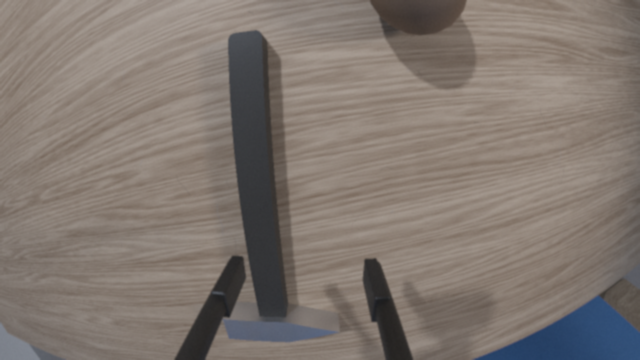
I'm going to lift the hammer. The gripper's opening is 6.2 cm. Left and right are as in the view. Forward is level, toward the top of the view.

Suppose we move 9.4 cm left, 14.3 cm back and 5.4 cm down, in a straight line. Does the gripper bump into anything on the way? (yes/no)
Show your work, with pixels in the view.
Path of the gripper's tip: (303, 269) to (217, 351)
Height above the table: 9.6 cm to 4.2 cm
Nothing is in the way.
Answer: no

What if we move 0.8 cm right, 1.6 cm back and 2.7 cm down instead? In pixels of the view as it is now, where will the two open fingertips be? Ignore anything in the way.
(270, 266) and (368, 266)

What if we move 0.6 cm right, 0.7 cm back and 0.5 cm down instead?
(259, 273) and (372, 275)

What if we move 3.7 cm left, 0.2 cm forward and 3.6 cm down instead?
(206, 233) and (297, 236)

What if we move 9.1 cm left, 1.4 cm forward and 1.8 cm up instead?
(92, 244) and (177, 257)

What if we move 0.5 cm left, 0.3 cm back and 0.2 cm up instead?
(235, 273) and (353, 277)

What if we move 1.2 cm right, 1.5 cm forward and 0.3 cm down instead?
(265, 240) and (386, 241)

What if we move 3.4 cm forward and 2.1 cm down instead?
(248, 194) and (361, 196)

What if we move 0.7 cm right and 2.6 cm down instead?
(267, 245) and (369, 246)
